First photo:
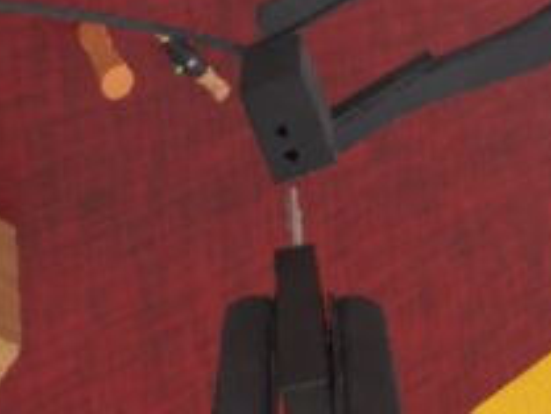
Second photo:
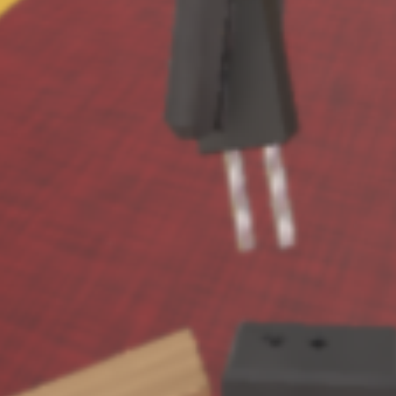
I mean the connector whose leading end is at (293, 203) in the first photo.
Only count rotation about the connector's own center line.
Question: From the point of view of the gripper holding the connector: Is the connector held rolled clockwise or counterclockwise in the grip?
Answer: counterclockwise
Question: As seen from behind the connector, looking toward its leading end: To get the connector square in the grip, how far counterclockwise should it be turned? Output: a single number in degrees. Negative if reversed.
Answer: -9
